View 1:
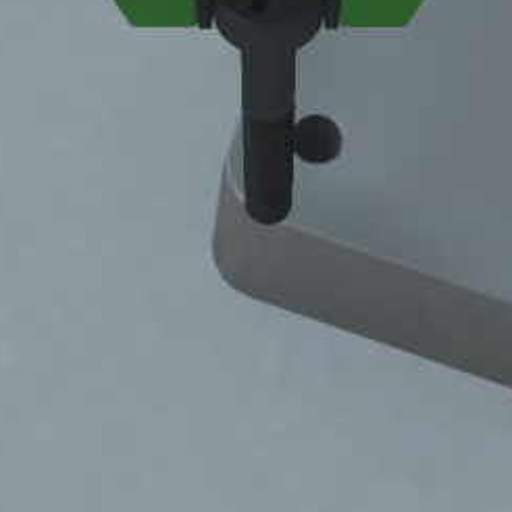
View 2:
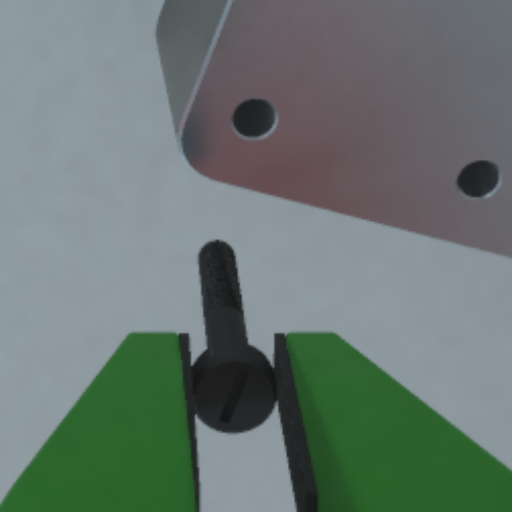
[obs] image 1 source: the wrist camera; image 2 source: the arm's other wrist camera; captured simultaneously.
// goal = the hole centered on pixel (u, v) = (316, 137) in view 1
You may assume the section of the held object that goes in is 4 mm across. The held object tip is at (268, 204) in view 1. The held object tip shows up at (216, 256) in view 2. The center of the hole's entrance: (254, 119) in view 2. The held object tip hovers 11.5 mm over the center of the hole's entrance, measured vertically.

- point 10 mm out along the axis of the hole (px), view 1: (329, 97)
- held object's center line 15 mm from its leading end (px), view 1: (268, 111)
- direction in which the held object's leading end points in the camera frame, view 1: [0.00, 0.44, 0.90]
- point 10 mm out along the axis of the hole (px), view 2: (268, 163)
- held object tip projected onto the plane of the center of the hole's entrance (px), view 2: (204, 201)
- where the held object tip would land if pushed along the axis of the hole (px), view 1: (258, 243)

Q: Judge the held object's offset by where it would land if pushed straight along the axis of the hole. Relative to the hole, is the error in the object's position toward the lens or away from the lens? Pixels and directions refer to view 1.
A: Toward the lens

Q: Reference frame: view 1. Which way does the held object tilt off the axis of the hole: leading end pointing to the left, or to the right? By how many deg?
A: 7° right

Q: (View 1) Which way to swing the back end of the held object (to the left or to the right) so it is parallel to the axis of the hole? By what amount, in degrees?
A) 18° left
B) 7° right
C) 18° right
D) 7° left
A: B

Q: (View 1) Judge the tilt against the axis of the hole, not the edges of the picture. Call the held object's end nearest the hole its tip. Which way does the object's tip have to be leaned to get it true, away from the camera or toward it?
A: Away

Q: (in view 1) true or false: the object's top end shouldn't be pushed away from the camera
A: true

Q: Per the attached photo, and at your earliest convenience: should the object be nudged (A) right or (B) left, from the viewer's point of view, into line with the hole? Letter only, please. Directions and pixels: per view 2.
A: A

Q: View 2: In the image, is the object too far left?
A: Yes
